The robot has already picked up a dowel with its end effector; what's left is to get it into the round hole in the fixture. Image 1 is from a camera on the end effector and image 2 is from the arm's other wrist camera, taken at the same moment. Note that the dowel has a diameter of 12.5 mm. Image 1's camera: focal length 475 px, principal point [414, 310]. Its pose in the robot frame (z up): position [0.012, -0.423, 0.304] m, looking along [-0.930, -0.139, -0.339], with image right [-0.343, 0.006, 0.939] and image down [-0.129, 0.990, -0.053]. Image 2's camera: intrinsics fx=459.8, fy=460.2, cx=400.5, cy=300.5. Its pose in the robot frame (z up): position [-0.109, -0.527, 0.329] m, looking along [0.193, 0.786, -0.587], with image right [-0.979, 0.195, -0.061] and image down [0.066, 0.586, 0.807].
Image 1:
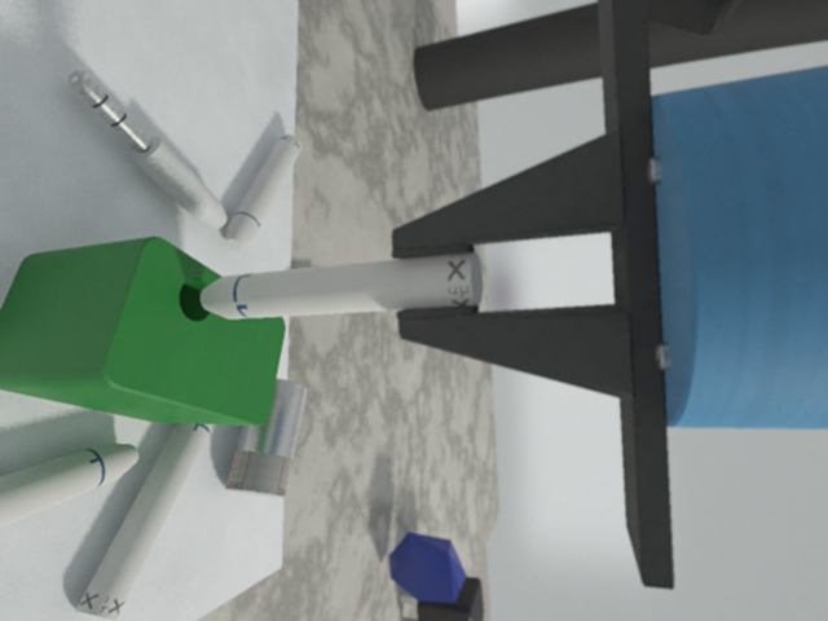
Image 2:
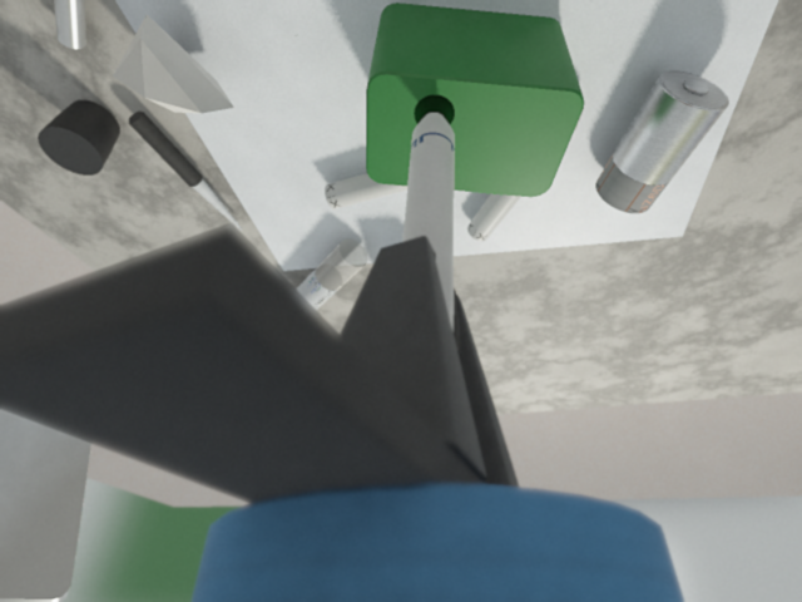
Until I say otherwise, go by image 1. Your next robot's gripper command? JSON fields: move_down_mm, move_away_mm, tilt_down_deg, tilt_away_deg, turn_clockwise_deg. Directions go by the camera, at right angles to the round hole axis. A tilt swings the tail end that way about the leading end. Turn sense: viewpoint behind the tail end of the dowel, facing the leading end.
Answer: {"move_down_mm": 0.0, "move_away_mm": 0.0, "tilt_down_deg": 0, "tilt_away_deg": 1, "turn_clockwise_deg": 0}
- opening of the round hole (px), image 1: [196, 299]
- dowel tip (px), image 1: [209, 298]
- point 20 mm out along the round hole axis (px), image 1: [252, 295]
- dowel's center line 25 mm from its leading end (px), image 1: [281, 293]
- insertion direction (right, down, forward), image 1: [-0.94, 0.05, 0.34]
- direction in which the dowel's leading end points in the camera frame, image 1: [-0.94, 0.05, 0.35]
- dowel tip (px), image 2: [433, 122]
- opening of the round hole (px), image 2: [434, 113]
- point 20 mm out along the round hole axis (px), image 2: [433, 153]
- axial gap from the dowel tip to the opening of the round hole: 5 mm
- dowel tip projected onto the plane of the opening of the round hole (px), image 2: [434, 113]
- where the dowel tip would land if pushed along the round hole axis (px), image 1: [196, 299]
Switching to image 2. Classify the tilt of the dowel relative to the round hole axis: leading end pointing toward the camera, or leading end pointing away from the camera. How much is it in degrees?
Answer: 0°
